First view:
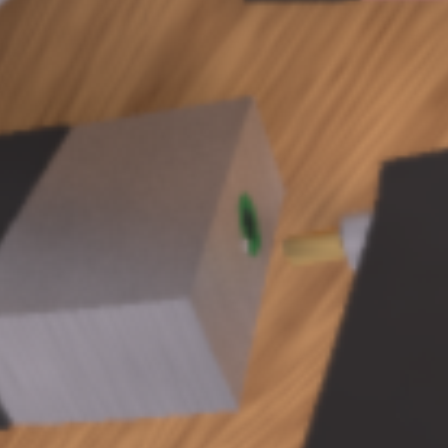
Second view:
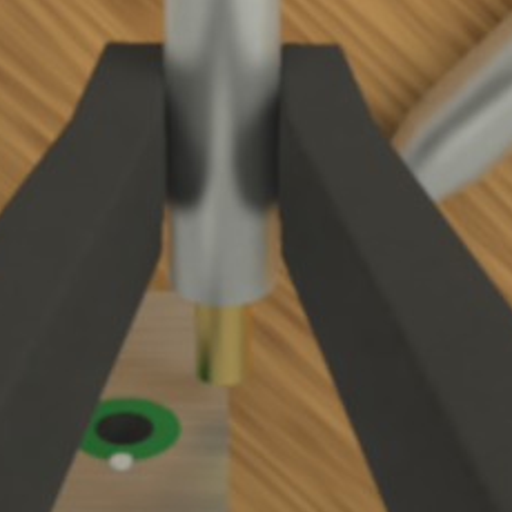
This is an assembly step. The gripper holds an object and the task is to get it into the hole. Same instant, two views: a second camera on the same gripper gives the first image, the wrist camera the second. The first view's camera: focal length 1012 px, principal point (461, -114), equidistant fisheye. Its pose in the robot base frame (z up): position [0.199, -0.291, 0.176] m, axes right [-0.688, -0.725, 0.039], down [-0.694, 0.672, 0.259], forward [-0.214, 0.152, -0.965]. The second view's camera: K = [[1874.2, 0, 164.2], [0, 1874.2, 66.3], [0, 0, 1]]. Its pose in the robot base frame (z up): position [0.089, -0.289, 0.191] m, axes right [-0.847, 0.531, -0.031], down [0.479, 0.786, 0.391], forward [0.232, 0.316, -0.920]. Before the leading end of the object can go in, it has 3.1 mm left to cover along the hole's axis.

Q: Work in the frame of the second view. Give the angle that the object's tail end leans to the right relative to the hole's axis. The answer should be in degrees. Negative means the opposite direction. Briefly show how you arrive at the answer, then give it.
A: Tip at (222, 377)
30 mm back along its center line: (221, 94)
If it were straight, that would be at (224, 96)
The difference has a component of 2.4 px to the left
At about 10.96 px/mm, that's 2.4 / 10.96 = 0.2 mm
Its tail end leans asin(0.2 / 30) = 0° that way
Final answer: 0

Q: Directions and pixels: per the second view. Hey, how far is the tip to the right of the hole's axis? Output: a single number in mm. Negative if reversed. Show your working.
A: Tip at (222, 377), hole at (124, 428)
Gap along the axis ≈ 3.1 mm
Pushed straight in, it lands at (222, 404)
Its miss has a component of 97.8 px to the right
Scale that way ≈ 10.3 px/mm
Offset = 97.8 / 10.3 = 9.5 mm
Final answer: 9.5

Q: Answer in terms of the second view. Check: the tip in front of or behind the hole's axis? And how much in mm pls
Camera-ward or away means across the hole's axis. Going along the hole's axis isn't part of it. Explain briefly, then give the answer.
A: The second view: tip at (222, 377), hole at (124, 428)
The first view: tip at (286, 252), hole at (249, 224)
Let g be the gap along the axis, d the offset away from the second view's camera, and s the offset to the right in the second view
s ≈ 9.5 mm
In the second view it looks 4.7 mm out along the axis: 0.83 g + 0.56 d - 0.02 s = 4.7
In the first view it looks 5.7 mm across the axis (down is positive): -0.55 d + 0.83 s = 5.7
Solving: g = 3.2 mm, d = 4.0 mm
Final answer: Behind, 4.0 mm
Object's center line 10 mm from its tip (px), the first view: (343, 242)
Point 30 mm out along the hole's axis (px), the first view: (430, 194)
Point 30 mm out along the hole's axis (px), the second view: (119, 146)
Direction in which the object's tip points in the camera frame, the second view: [0.01, 0.92, 0.38]
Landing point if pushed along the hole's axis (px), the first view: (269, 255)

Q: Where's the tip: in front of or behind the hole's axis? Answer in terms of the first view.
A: Behind
